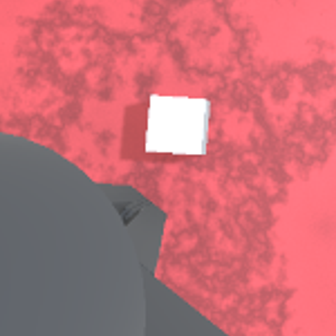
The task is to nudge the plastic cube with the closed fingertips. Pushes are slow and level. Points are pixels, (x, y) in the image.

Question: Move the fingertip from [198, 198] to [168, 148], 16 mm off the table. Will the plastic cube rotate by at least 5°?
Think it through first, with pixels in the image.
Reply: In the image, it goes mostly up.
The center of mass is at [179, 125].
The push's line passes left of the center of mass.
Pushing up, left of the center of mass, turns it clockwise.
Answer: Yes.
